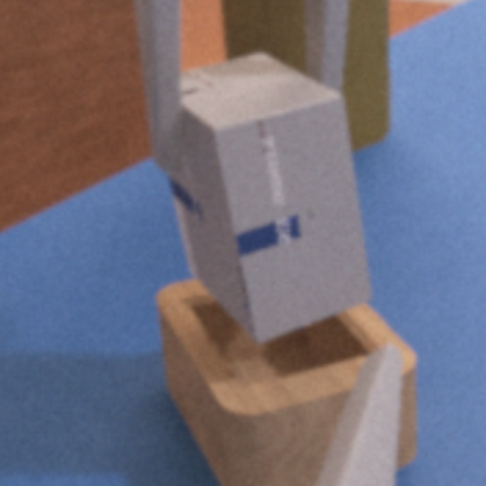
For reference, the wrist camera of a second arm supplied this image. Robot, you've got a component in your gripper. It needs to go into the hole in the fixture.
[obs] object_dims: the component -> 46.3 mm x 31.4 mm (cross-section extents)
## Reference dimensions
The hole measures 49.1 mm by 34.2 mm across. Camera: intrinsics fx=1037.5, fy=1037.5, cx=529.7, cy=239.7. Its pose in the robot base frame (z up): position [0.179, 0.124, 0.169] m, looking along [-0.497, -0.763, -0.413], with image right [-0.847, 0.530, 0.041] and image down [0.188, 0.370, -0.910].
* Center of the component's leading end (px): (278, 287)
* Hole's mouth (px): (277, 324)
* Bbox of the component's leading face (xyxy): [193, 240, 369, 343]
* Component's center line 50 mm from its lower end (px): (245, 109)
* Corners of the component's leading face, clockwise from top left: (193, 274), (295, 240), (369, 301), (259, 343)
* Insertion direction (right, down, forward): [-0.04, 0.91, 0.41]
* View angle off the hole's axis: 61°
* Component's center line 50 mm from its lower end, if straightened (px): (266, 106)
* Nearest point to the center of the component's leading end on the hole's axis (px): (274, 283)
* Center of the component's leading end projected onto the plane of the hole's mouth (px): (281, 328)
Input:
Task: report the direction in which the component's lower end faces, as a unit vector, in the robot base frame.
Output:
[-0.11, 0.00, -0.99]
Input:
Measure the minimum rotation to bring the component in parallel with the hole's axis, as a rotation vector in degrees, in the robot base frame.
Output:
[0, -6, 0]
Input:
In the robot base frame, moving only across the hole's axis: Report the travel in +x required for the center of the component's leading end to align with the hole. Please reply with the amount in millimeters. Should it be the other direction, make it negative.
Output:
0.1
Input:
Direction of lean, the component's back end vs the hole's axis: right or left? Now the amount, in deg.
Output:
Left, 6°
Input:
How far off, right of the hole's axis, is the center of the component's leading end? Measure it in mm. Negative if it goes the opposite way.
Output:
0.9
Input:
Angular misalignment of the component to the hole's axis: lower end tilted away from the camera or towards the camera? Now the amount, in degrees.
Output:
Away, 2°
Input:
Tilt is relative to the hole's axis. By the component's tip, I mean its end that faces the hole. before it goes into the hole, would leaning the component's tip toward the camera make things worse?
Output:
no
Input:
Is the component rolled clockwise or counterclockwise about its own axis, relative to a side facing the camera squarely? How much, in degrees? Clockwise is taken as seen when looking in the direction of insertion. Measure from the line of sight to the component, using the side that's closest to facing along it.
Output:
Counterclockwise, 19°
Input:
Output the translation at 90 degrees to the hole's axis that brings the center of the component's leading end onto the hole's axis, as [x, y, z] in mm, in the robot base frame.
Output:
[0.1, -2.6, 0.0]
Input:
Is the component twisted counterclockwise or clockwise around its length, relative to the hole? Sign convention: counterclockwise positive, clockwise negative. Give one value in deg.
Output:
4
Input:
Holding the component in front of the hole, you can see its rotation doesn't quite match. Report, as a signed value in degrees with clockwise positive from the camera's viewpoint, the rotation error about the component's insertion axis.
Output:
-4 degrees
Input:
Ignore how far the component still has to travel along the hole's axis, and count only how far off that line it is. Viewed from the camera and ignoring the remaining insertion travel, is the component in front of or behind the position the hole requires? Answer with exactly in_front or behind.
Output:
in_front
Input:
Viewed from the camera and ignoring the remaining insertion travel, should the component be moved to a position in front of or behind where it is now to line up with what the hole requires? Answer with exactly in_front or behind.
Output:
behind
